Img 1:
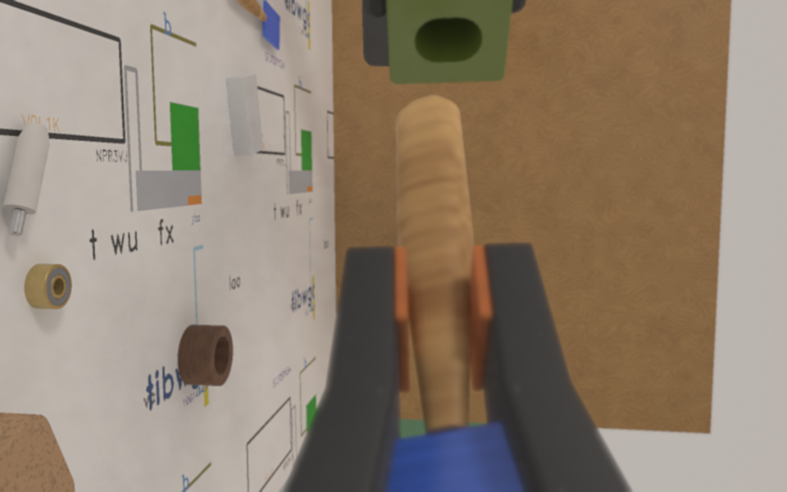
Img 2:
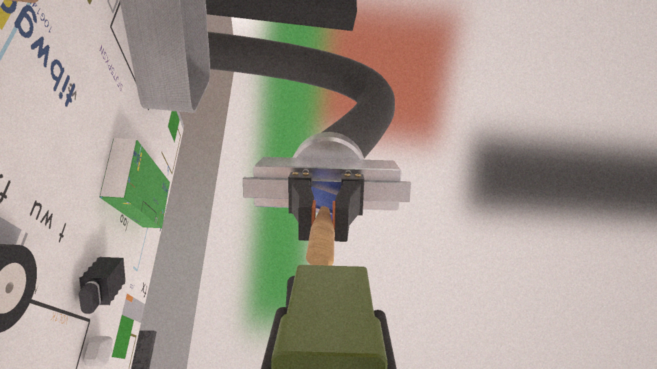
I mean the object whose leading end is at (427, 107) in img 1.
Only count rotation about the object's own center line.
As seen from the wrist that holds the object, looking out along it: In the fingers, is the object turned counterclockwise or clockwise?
counterclockwise

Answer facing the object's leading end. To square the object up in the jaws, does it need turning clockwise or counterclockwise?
counterclockwise
